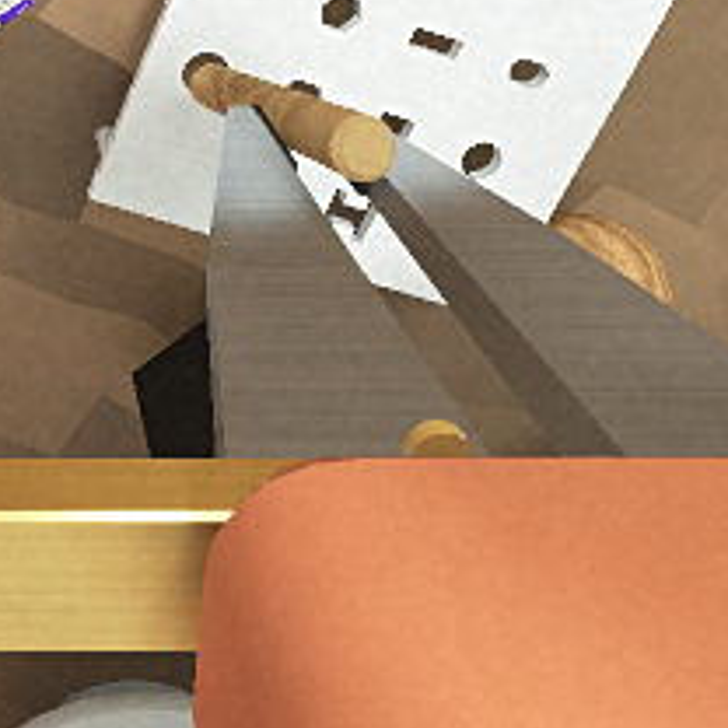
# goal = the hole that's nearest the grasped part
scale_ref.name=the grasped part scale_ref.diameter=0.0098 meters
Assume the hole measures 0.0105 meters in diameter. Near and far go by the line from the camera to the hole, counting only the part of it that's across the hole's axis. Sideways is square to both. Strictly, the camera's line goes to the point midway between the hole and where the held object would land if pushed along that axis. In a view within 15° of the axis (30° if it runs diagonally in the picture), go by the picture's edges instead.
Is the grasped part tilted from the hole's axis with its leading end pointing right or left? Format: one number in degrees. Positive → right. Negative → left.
-12
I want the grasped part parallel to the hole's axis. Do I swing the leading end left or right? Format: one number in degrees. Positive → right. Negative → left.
12
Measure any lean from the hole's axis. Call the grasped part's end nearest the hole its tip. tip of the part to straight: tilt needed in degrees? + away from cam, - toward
-14°
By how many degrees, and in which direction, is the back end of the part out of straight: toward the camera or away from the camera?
14°, toward the camera
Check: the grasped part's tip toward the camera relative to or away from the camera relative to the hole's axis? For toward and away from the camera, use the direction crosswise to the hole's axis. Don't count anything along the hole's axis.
Away
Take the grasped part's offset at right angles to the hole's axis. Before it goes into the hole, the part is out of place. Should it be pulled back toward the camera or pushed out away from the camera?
Pulled back
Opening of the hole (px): [205, 74]
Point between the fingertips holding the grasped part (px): [285, 119]
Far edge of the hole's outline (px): [216, 92]
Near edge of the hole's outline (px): [194, 55]
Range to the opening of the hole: 20.1 cm
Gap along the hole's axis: 1.3 mm
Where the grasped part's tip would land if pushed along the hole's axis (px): [208, 82]
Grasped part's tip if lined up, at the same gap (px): [207, 76]
